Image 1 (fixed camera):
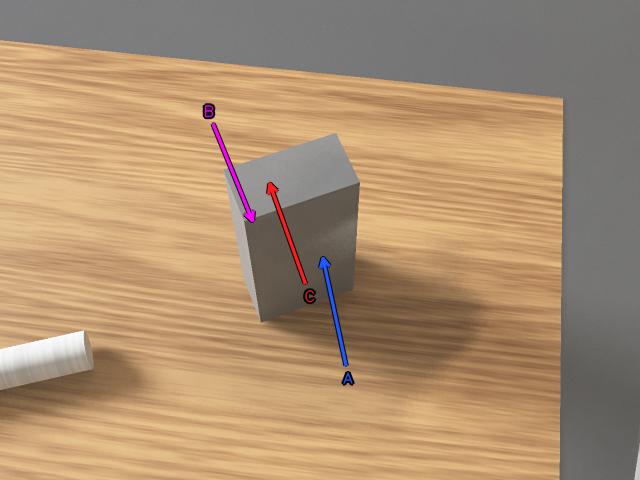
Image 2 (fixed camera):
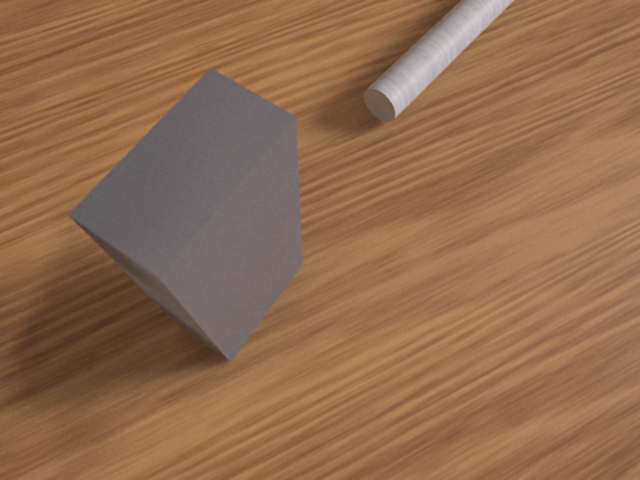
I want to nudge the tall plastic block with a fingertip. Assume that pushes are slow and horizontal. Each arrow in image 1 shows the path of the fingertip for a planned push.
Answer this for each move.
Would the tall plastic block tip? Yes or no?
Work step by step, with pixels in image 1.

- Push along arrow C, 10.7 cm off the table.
Center of mass: [295, 235]
Path: [305, 282] to [269, 184]
The push is 10.7 cm up, and the edge of the base is 1.7 cm past the center of mass.
Tipping takes table friction over about 0.2, and most tables have more.
Answer: Yes
